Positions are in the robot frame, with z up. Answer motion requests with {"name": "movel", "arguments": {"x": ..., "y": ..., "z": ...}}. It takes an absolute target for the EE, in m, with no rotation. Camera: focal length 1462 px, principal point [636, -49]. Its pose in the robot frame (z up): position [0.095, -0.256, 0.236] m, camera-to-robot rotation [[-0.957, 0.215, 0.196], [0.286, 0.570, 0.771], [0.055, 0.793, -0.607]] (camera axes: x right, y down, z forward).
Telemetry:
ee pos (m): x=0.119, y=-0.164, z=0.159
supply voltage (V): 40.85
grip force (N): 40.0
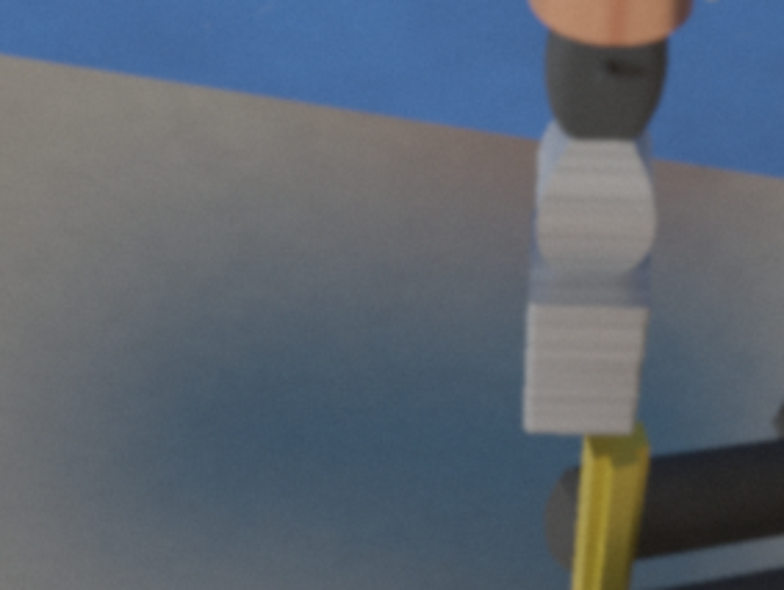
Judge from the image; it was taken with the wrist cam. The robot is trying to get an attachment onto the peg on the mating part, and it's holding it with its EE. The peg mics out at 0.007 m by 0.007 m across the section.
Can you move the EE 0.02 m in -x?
{"name": "movel", "arguments": {"x": 0.099, "y": -0.164, "z": 0.159}}
